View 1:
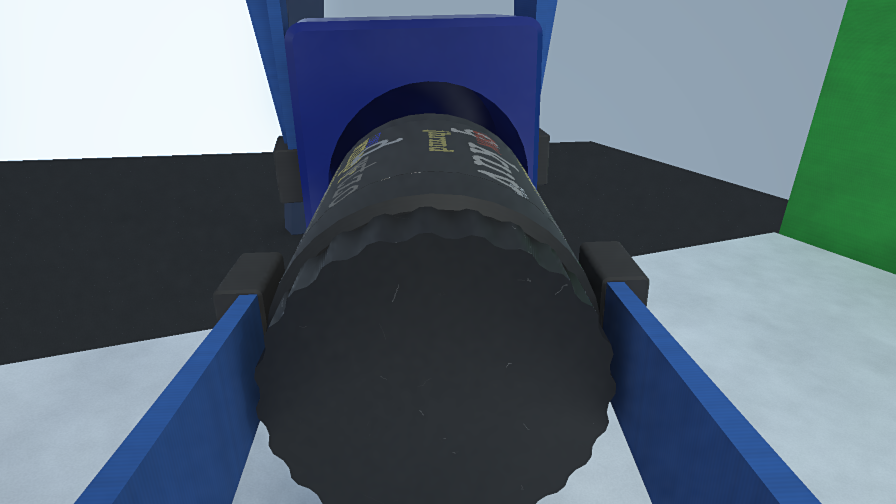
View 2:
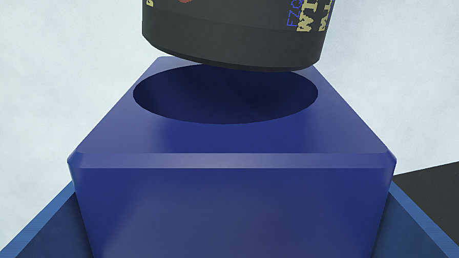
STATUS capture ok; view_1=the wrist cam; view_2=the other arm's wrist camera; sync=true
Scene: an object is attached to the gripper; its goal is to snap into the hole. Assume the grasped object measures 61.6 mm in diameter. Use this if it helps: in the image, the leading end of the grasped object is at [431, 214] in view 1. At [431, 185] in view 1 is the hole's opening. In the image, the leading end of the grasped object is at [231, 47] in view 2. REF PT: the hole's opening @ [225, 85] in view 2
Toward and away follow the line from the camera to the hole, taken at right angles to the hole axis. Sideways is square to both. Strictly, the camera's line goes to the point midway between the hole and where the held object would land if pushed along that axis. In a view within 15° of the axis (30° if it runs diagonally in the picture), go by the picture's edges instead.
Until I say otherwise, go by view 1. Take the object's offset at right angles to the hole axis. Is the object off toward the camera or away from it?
away
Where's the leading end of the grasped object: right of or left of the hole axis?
left
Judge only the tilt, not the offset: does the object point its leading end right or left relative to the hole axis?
right
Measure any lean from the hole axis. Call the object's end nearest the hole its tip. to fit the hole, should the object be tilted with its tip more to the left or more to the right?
left
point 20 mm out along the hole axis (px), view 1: [441, 204]
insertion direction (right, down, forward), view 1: [-0.18, -0.38, 0.91]
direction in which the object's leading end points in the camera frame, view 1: [-0.04, -0.39, 0.92]
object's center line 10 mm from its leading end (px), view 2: [235, 17]
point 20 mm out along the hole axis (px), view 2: [225, 27]
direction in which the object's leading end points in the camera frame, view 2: [-0.14, 0.89, 0.44]
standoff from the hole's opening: 12.5 mm
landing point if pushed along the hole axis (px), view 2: [231, 80]
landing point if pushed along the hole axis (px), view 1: [425, 202]
